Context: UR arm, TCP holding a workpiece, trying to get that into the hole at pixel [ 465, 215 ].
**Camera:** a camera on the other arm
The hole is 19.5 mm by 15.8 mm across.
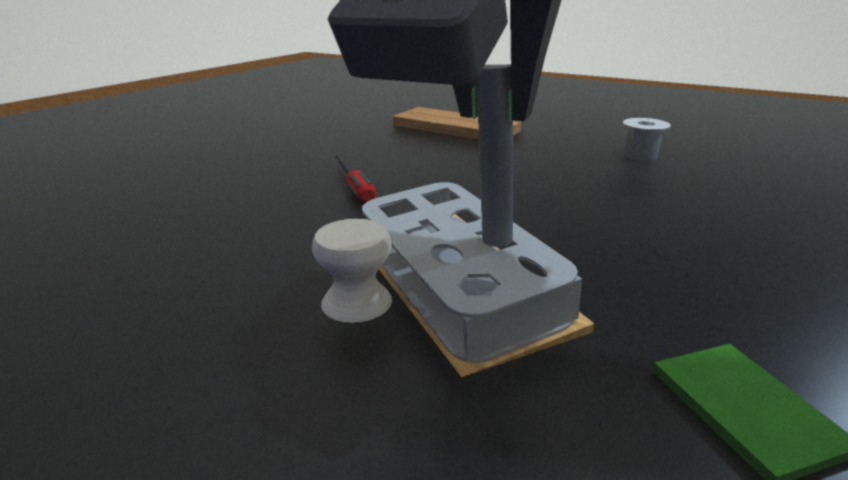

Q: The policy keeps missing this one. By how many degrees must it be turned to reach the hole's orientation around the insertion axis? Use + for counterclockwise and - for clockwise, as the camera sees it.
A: -39°

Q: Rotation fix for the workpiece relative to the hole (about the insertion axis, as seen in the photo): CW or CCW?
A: CW

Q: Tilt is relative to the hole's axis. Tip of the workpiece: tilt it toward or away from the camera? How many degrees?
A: Away, 2°

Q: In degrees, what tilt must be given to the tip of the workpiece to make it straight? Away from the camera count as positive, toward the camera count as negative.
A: +2°

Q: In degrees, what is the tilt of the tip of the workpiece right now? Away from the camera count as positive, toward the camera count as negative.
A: -2°

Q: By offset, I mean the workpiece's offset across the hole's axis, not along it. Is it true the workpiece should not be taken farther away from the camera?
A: No

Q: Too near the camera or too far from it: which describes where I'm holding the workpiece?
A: Too near the camera.

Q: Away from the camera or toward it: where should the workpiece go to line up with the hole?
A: Away from it

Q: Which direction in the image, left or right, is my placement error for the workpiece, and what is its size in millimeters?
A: Right, 18.4 mm

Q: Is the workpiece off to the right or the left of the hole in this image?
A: The right
